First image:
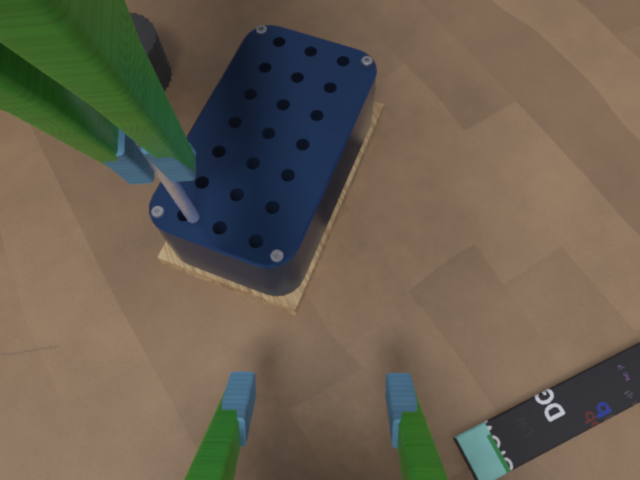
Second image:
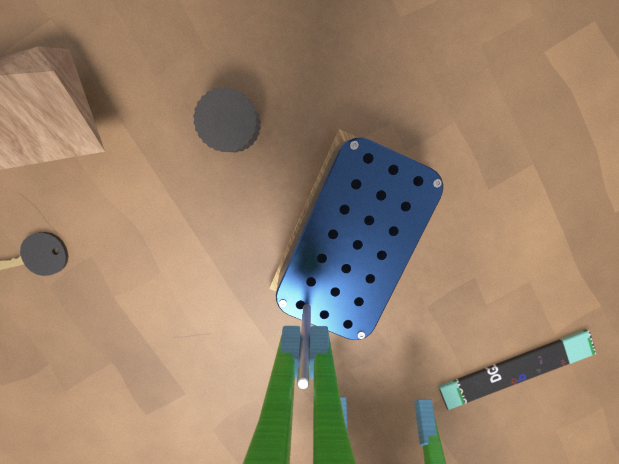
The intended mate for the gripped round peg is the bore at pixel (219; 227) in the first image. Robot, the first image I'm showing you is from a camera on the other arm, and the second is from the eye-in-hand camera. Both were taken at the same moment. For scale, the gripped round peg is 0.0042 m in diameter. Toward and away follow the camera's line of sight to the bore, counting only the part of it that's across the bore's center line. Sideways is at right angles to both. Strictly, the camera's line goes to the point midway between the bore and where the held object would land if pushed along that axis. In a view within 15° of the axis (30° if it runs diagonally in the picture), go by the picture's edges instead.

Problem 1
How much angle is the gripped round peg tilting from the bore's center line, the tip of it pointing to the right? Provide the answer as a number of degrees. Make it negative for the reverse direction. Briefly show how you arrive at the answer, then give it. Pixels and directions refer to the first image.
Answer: Tip at [193, 217]
20 mm back along its center line: [175, 189]
If it were straight, that would be at [178, 189]
The difference has a component of 2.6 px to the left
At about 3.33 px/mm, that's 2.6 / 3.33 = 0.8 mm
Its back end leans asin(0.8 / 20) = 2° that way, so its tip points to the right
Answer: 2

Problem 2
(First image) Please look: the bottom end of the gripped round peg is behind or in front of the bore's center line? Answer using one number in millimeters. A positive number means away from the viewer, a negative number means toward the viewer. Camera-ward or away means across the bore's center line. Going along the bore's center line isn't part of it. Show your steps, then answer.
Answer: The first image: tip at [193, 217], bore at [219, 227]
The second image: tip at [307, 307], bore at [324, 314]
Let g be the gap along the axis, d the offset away from the first image's camera, and s the offset to the right in the first image
s ≈ -6.2 mm
In the first image it looks 6.7 mm out along the axis: 0.45 g + 0.89 d + 0.03 s = 6.7
In the second image it looks -4.9 mm out along the axis: 0.4 g - 0.88 d - 0.27 s = -4.9
Solving: g = 0.3 mm, d = 7.6 mm
Answer: 7.6
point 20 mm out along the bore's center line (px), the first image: [207, 200]
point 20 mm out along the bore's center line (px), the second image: [327, 331]
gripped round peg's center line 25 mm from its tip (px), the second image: [305, 329]
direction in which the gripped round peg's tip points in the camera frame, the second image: [0.02, -0.20, 0.98]
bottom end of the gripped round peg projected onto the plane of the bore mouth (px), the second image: [306, 307]
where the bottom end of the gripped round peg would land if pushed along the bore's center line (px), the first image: [193, 218]
